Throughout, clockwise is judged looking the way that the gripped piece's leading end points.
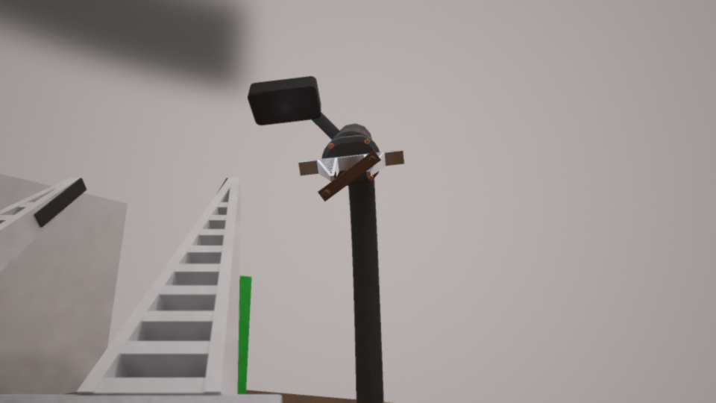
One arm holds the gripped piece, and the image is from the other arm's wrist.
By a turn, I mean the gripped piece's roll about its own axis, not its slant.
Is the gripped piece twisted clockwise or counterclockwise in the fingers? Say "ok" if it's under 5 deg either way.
Clockwise
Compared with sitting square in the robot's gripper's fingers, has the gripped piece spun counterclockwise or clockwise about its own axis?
Clockwise
